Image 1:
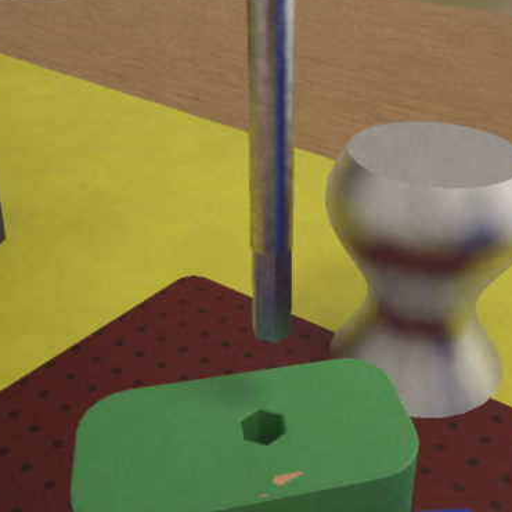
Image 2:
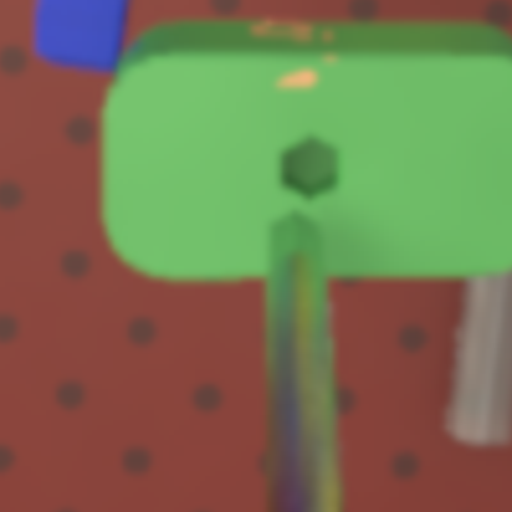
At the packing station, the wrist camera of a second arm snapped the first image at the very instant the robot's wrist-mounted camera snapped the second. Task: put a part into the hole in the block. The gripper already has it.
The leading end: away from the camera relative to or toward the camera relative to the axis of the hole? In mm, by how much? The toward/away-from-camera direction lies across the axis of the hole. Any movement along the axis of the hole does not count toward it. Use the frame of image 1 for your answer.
away, 3 mm

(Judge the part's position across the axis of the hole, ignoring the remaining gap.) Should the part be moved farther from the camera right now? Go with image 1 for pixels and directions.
No

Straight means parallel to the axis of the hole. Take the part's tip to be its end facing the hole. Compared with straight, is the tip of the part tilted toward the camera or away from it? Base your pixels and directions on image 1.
The tip is tilted 4° toward the camera.

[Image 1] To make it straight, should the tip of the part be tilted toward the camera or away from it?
The tip should be tilted 4° away from the camera.

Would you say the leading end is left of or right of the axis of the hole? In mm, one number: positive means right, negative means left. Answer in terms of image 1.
+1

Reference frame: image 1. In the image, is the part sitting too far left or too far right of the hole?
Right
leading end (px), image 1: (271, 332)
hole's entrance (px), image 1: (263, 425)
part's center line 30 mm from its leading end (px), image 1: (271, 41)
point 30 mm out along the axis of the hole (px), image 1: (263, 161)
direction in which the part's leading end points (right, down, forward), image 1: [-0.03, 0.94, 0.33]
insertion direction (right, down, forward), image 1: [-0.04, 0.92, 0.39]
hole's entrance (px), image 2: (311, 169)
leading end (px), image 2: (294, 236)
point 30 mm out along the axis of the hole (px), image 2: (321, 270)
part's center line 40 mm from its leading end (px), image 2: (302, 451)
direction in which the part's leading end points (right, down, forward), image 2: [-0.14, -0.21, 0.97]
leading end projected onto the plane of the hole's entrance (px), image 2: (292, 206)
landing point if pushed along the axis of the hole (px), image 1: (271, 402)

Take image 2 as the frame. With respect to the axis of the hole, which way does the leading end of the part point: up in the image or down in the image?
up

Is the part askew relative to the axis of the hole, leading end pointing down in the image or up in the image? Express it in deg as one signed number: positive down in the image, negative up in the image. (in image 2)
-4

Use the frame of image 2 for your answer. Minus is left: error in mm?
-1 mm
